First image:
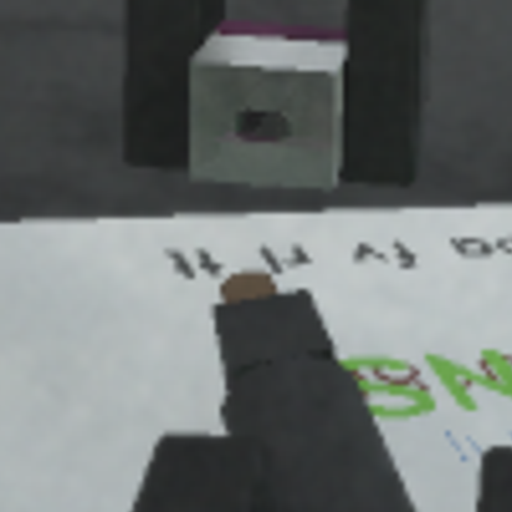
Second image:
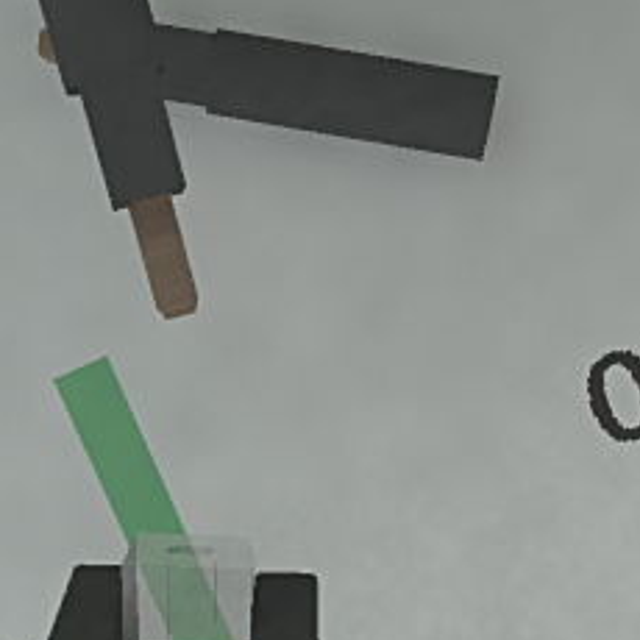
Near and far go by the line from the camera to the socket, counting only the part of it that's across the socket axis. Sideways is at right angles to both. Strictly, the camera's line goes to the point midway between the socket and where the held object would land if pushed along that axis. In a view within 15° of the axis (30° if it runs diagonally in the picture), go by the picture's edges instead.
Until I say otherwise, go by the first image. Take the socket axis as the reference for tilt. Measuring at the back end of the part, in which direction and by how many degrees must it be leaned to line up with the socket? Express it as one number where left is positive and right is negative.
+16.9°

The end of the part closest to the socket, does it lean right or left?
It leans left.

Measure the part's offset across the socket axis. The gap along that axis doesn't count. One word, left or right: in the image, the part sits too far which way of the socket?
right

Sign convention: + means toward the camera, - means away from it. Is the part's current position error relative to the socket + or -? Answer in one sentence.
The error is -.

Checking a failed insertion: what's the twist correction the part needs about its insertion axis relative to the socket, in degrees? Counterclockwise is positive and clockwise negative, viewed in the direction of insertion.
-9.3°

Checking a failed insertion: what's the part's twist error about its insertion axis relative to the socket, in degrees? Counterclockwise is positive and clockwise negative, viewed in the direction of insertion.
9.3°
